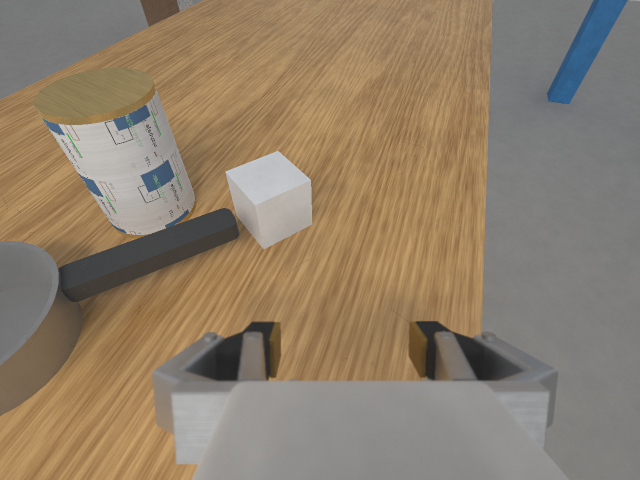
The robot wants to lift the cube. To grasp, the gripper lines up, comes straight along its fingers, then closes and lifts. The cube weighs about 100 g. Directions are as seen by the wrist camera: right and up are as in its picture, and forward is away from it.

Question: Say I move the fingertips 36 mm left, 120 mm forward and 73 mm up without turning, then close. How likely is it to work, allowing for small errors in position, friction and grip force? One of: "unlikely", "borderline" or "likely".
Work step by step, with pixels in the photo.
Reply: Open fingertips: (251, 197) and (320, 197)
Their height above the table: 41 mm
Way in: a finger hits the cube at (247, 196).
Answer: unlikely

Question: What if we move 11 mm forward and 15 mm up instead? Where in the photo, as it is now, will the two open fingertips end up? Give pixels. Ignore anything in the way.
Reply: (283, 298) and (402, 298)

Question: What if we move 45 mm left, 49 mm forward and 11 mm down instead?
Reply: (210, 332) and (305, 331)

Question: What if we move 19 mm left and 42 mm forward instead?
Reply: (255, 316) and (353, 316)

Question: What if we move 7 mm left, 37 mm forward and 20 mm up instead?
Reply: (274, 280) and (376, 280)
